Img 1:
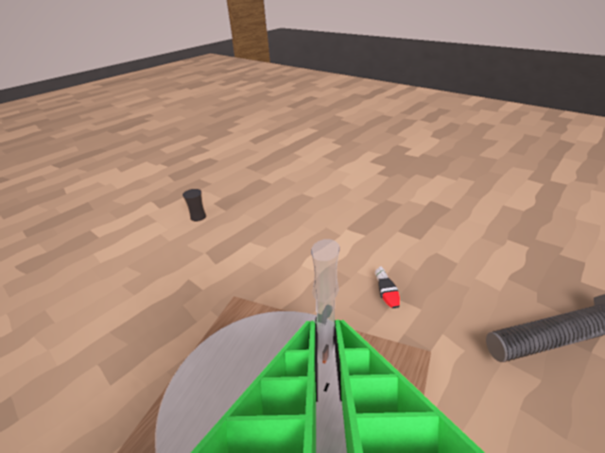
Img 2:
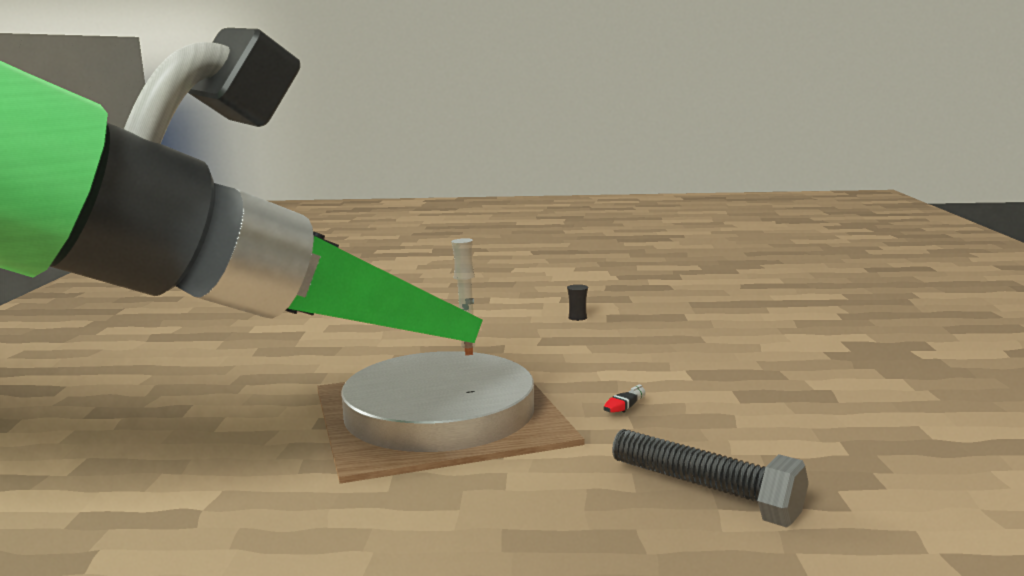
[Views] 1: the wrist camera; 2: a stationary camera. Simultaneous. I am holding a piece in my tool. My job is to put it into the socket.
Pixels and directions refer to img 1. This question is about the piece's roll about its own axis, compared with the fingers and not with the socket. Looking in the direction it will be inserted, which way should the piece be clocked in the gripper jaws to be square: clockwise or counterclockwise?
Counterclockwise
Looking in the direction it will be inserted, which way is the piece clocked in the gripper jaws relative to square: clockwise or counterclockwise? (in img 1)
Clockwise
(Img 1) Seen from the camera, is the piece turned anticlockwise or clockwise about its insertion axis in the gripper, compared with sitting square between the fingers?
Clockwise
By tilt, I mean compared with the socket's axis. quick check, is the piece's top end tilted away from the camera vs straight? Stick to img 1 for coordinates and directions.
no
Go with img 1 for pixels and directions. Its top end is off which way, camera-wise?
Toward the camera.
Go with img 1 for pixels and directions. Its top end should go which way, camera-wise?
Away from the camera.
